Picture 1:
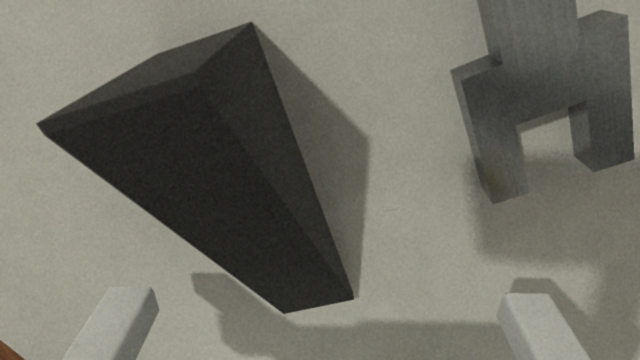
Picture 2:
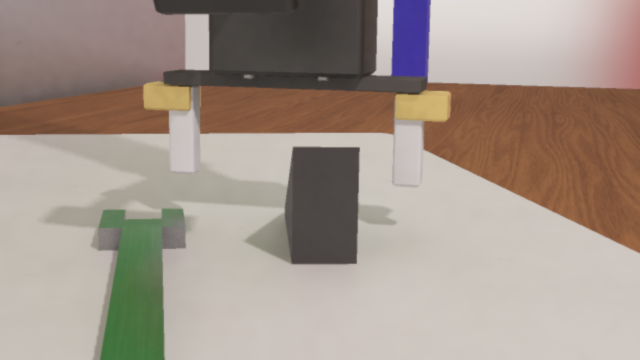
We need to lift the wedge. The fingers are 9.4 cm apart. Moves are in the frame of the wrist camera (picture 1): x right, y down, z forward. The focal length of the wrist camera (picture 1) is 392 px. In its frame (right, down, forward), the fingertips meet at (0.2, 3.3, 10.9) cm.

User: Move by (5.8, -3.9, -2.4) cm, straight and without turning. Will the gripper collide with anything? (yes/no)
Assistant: yes
